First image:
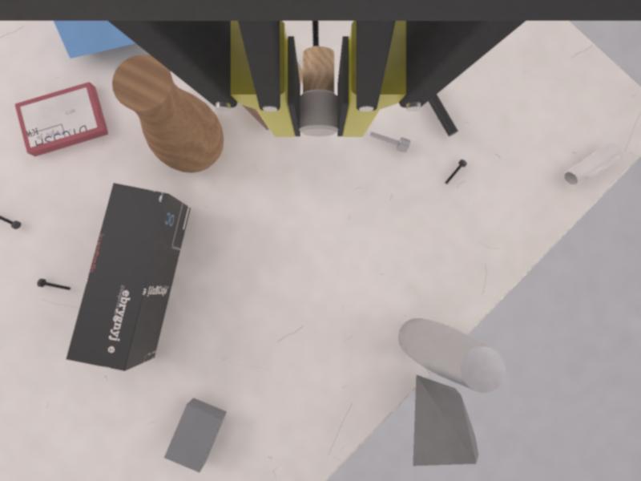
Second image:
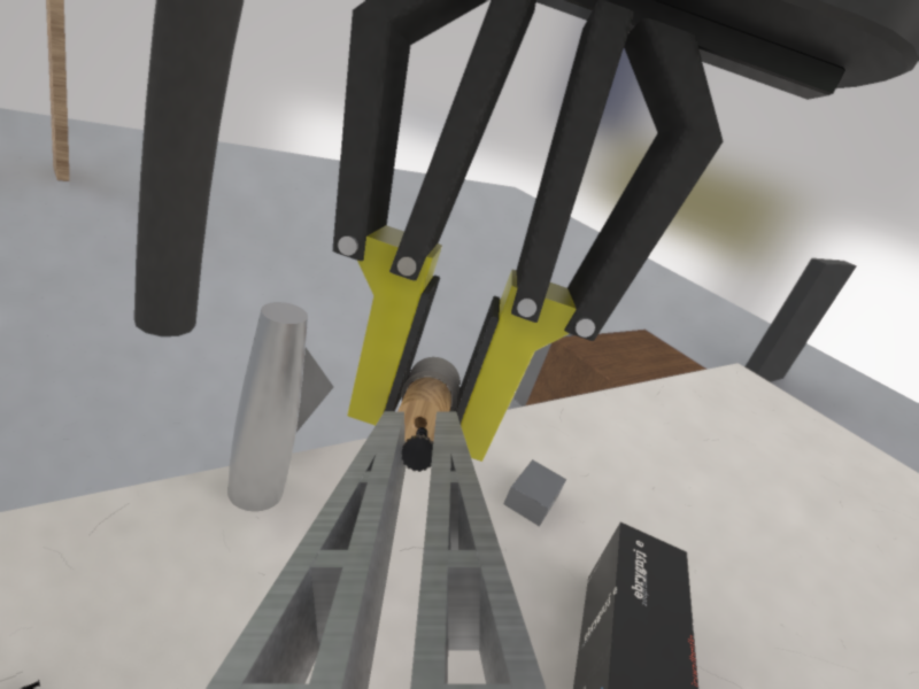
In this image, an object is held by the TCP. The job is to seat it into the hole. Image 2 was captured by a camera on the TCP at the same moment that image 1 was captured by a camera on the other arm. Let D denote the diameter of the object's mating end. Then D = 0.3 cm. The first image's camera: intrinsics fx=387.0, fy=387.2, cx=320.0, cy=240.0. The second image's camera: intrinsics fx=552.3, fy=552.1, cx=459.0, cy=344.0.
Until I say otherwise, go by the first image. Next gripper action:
Swing the object's back end 17° to the far side, pivoting on its tip. Shift the object 1.2 mm right and 0.6 mm to the near side. Then guide it straight in.
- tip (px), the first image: x=315, y=46
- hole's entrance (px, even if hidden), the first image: x=318, y=53
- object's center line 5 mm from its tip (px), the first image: x=315, y=33
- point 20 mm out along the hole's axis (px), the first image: x=318, y=3
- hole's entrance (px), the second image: x=420, y=424
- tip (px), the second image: x=422, y=432
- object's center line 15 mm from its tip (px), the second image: x=420, y=444
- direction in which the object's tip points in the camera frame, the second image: [-0.04, -0.02, 1.00]
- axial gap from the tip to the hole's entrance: 3.0 mm
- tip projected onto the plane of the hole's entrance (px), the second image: x=423, y=427
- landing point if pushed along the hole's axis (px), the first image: x=315, y=54
